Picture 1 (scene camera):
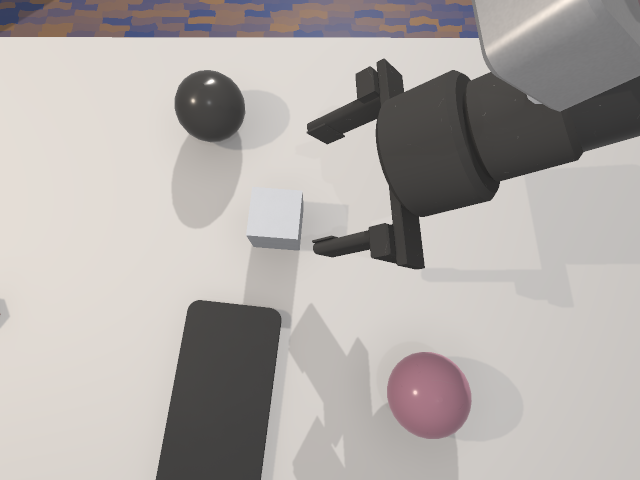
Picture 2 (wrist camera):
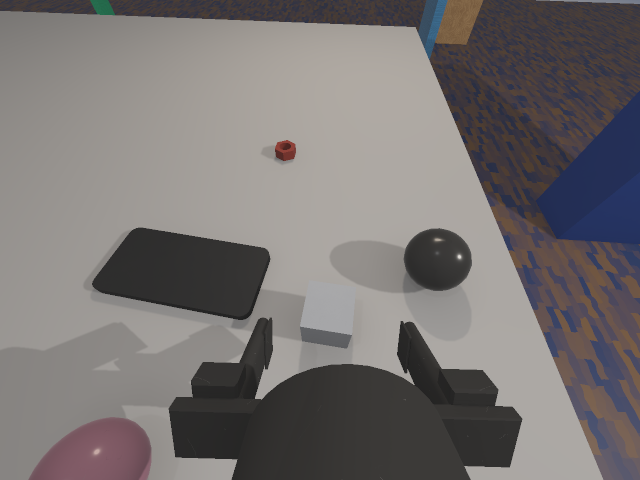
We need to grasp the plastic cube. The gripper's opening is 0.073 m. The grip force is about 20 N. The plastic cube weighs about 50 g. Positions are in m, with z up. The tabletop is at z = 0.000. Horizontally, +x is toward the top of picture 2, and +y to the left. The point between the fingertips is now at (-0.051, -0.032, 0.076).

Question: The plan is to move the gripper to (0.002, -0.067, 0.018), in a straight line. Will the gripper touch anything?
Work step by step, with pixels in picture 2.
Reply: Path of the gripper's tip: (335, 336) to (368, 294)
Height above the table: 0.076 m to 0.018 m
After 0.043 m, a finger hits the plastic cube at (304, 322).
Answer: Yes
